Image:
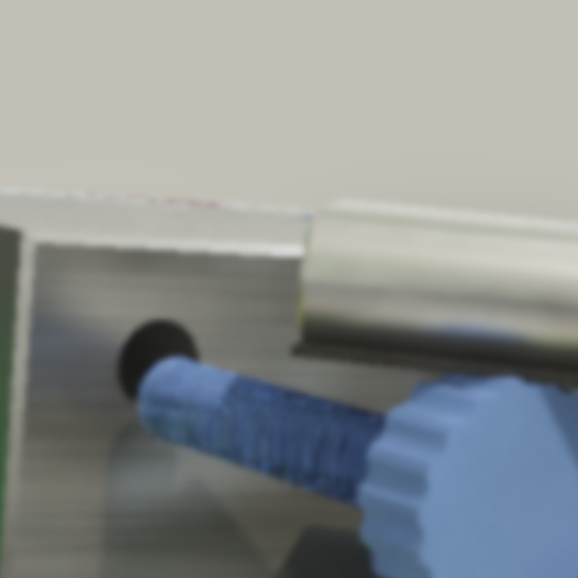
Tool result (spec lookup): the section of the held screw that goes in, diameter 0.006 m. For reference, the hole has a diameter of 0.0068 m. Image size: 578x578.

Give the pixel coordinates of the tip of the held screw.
(171, 399)
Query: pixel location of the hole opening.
(158, 366)
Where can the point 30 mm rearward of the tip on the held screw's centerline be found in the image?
(430, 479)
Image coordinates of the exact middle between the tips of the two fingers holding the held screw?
(299, 449)
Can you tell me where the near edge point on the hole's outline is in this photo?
(119, 352)
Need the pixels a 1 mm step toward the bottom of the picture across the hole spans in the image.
14.0
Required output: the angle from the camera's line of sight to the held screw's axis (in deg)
33 degrees
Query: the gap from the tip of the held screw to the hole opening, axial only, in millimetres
3.6 mm
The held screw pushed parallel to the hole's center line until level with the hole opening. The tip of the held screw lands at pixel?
(148, 391)
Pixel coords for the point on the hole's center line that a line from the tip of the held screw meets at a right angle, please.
(181, 373)
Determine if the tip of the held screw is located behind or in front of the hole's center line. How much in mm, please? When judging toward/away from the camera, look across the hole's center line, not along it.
In front, 0.1 mm
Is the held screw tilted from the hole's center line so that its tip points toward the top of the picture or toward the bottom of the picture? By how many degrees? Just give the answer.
Down, 1 degree
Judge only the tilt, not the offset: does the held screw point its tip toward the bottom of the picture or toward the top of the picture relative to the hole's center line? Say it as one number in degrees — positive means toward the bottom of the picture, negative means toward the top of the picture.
1
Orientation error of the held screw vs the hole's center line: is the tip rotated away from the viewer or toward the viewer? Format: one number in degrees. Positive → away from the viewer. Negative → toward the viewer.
-4
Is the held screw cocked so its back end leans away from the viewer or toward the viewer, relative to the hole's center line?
Away
